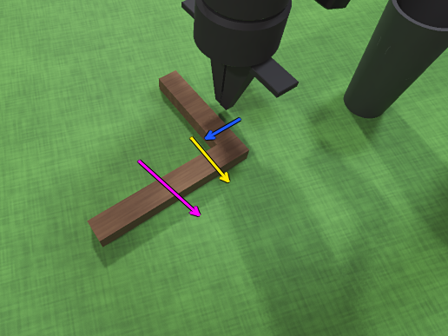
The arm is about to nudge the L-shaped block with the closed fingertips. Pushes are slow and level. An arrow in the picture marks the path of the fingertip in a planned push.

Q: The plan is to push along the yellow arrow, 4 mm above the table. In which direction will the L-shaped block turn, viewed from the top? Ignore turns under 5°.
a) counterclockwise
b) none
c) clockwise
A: c
